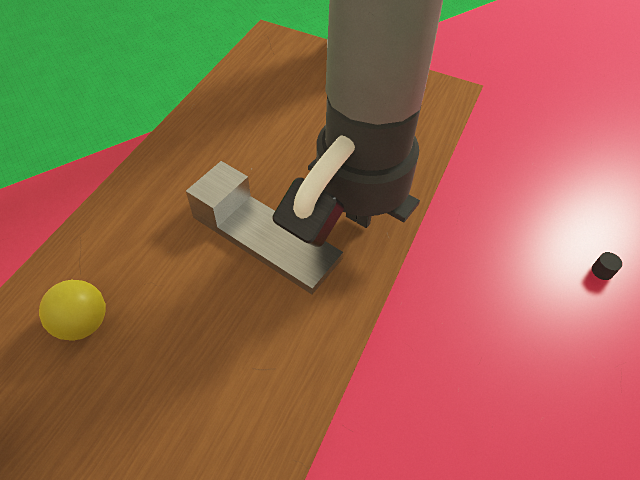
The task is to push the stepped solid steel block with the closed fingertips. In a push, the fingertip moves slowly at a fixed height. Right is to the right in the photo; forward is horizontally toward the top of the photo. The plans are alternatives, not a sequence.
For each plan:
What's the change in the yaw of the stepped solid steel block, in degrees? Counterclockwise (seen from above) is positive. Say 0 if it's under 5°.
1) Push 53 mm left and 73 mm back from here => -32
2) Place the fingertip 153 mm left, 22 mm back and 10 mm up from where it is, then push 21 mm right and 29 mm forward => -10
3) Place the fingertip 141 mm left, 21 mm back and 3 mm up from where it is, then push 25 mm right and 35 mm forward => -19
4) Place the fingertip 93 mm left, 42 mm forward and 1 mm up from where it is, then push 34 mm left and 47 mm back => 30
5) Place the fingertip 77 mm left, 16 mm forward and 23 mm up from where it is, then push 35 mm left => 18
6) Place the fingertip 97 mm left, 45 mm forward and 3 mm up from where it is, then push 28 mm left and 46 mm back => 25
